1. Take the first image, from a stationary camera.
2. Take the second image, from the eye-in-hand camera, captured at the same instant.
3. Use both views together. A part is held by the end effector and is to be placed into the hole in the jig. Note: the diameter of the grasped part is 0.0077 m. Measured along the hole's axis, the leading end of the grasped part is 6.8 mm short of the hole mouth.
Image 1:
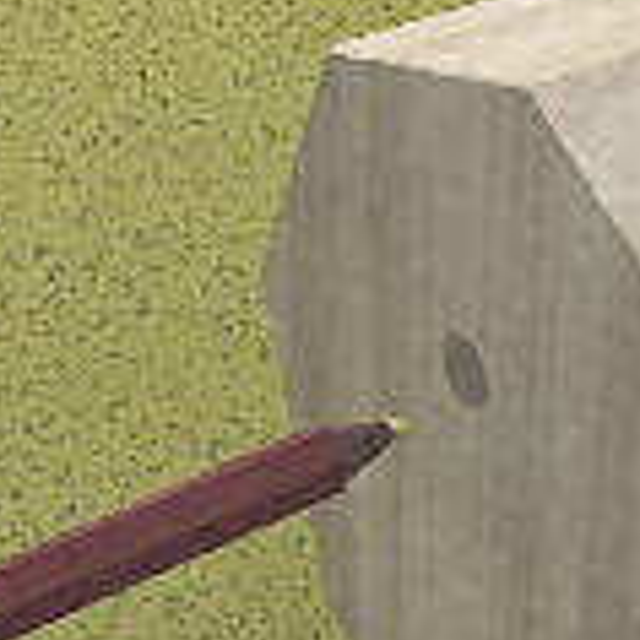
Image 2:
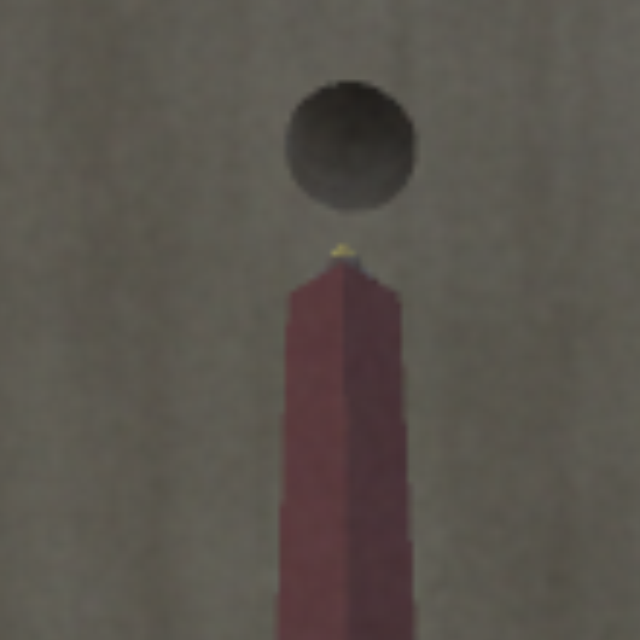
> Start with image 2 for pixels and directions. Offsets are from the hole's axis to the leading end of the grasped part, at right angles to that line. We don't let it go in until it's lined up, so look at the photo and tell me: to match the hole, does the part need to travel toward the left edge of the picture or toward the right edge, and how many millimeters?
Toward the left edge, 1.0 mm

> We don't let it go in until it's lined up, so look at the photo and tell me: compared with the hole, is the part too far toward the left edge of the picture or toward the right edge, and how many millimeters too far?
Toward the right edge, 1.0 mm

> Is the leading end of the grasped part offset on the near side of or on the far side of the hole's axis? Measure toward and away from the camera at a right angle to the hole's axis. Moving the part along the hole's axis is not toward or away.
far side

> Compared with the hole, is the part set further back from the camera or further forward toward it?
Further back

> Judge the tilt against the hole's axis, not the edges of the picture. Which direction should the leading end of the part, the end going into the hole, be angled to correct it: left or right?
right

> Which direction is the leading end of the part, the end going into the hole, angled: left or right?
left

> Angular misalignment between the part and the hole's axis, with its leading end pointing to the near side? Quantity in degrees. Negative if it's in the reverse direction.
-1
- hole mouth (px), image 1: (464, 371)
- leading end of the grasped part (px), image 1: (407, 423)
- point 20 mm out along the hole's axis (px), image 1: (293, 431)
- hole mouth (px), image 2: (350, 147)
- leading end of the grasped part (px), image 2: (342, 252)
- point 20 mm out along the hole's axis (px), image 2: (318, 282)
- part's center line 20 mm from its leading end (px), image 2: (344, 405)
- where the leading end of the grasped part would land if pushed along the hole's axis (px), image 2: (352, 207)
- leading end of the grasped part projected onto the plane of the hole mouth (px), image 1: (464, 403)

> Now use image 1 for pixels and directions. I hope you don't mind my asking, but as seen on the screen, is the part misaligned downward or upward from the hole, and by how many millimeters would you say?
Downward, 3.0 mm

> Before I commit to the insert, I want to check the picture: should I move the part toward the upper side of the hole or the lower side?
Move it toward the upper side in the picture.

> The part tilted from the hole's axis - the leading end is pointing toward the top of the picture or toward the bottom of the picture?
up

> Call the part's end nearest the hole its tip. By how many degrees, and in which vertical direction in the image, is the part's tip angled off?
4° up
